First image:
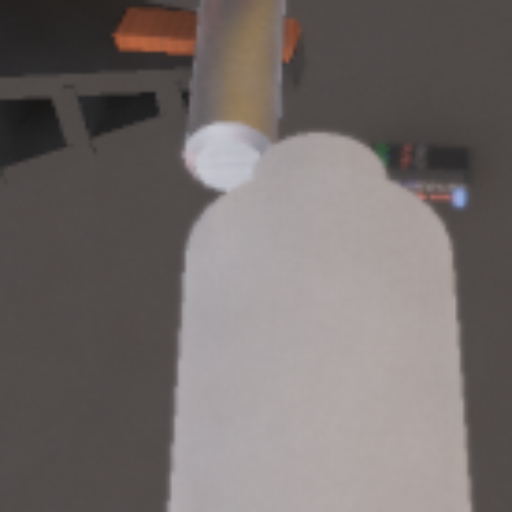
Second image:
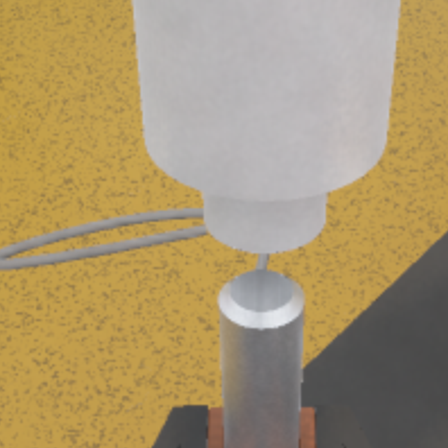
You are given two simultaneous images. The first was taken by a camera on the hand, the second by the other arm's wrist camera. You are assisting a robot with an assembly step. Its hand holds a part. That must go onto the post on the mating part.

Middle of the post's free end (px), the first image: (229, 166)
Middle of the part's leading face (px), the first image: (318, 182)
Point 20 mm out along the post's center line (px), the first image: (217, 316)
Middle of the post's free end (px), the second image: (261, 290)
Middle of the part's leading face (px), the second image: (264, 218)
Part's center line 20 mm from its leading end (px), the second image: (265, 50)
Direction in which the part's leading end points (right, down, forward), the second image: [0.00, 0.76, 0.65]
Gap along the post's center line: 2.8 mm
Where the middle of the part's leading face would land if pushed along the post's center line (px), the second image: (264, 237)
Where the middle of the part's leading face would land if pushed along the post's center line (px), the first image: (319, 163)
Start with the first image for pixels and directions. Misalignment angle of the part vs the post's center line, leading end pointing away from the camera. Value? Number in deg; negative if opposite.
0.0
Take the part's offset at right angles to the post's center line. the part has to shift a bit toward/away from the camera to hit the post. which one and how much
away, 1.2 mm
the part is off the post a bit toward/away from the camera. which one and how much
toward, 1.2 mm
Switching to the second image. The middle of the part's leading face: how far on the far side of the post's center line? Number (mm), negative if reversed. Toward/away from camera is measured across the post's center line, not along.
+8.9
